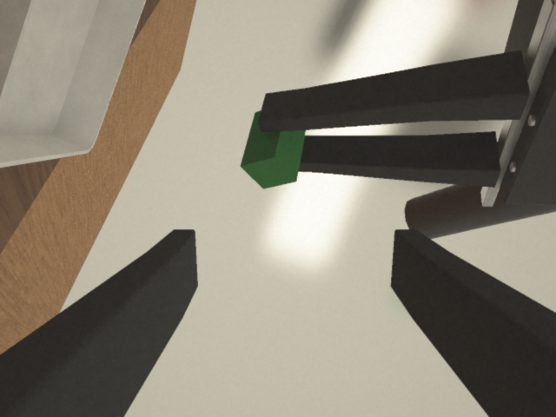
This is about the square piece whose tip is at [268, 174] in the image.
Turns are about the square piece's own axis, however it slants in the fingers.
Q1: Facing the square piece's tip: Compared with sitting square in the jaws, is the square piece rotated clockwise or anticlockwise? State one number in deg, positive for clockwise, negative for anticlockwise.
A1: -18.1

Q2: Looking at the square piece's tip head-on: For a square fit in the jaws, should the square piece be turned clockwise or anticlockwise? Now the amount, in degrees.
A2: Clockwise, 18.1°

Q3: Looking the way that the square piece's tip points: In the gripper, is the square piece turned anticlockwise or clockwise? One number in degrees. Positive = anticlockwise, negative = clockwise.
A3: -18.1
